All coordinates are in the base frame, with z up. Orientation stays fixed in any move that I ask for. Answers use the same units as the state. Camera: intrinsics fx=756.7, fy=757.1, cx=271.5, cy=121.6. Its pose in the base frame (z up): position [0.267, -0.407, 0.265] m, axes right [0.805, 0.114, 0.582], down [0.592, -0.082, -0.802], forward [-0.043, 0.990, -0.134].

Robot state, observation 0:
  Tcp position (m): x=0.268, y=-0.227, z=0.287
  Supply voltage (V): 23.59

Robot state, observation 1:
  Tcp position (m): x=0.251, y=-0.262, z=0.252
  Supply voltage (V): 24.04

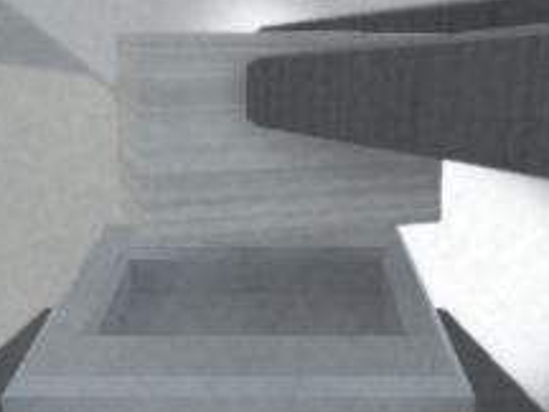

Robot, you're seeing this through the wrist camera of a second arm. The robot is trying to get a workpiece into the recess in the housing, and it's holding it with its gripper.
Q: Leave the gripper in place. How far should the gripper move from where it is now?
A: x=0.000, y=0.000, z=0.000

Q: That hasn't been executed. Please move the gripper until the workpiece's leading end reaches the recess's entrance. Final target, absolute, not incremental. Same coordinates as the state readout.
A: x=0.257, y=-0.259, z=0.237

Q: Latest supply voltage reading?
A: 24.04 V
